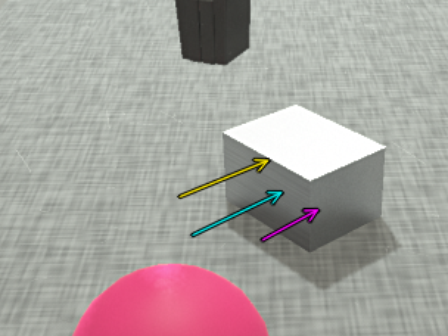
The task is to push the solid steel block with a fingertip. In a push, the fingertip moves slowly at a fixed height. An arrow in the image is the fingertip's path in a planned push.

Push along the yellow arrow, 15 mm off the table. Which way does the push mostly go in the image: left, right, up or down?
right

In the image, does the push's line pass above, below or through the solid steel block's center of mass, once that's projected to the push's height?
Above it

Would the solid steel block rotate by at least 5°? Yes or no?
Yes
